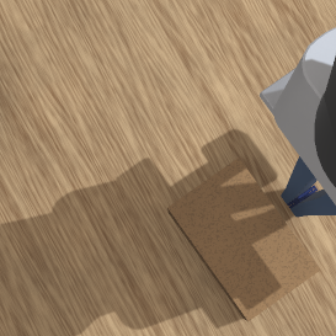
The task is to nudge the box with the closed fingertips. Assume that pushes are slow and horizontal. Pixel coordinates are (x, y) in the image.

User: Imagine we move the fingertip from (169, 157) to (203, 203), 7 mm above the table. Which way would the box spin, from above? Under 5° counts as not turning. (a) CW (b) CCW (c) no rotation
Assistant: c
